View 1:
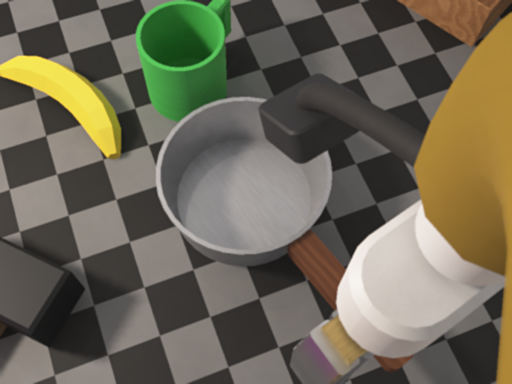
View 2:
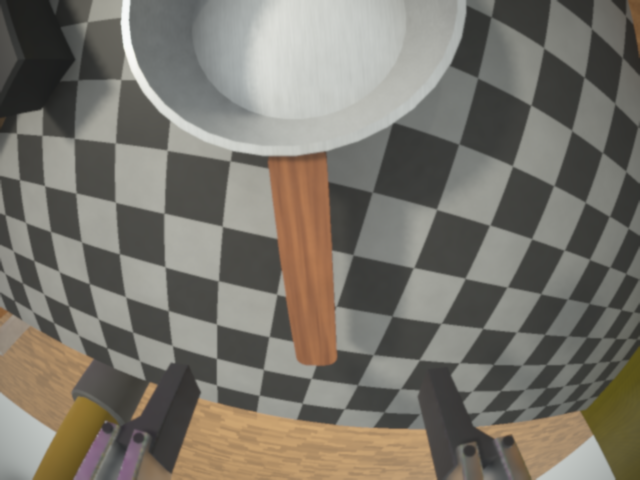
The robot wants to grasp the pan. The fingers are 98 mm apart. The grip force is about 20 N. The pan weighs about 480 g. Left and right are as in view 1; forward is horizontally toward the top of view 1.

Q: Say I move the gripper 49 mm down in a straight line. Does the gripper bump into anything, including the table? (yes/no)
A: no
